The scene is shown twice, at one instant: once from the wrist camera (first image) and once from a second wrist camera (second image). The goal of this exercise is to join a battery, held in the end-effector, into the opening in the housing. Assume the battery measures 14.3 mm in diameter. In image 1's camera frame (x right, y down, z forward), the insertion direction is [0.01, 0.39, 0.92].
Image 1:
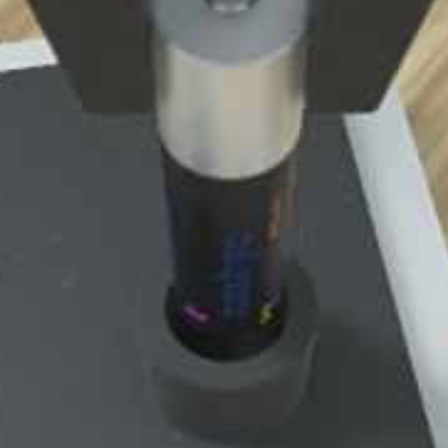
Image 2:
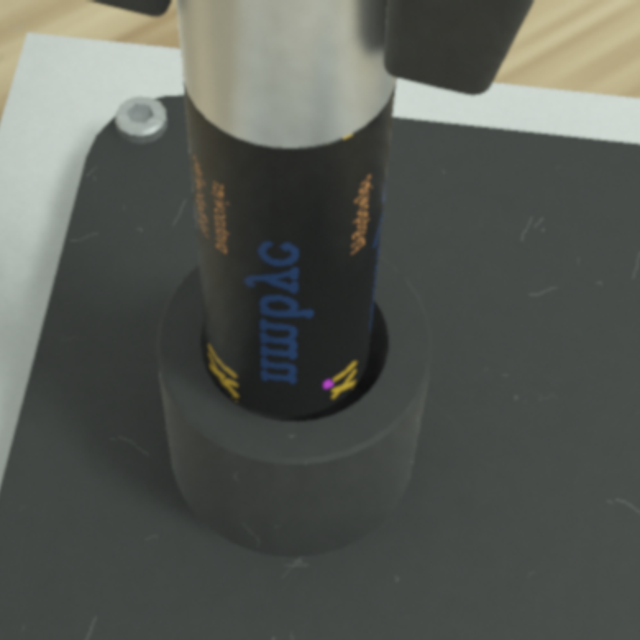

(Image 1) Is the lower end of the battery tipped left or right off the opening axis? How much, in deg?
Left, 0.2 degrees
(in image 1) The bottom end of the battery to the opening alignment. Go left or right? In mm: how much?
Left, 0.1 mm
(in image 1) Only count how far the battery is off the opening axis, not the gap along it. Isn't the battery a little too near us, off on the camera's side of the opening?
No
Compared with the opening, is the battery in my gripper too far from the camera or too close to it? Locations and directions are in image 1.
It's too far from the camera.
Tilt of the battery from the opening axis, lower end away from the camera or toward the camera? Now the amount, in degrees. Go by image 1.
Away, 0.4 degrees
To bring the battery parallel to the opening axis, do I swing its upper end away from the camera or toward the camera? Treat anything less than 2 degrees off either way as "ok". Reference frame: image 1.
ok
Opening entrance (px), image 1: (226, 306)
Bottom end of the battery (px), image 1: (227, 290)
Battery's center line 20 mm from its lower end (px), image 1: (228, 204)
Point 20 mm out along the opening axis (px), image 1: (226, 221)
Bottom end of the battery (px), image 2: (287, 348)
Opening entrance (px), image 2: (294, 339)
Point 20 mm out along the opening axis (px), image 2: (297, 197)
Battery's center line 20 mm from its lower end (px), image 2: (288, 203)
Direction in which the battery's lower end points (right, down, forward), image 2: [0.00, 0.46, 0.89]
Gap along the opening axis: 1.1 mm
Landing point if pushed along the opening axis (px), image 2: (287, 355)
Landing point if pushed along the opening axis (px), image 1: (227, 294)
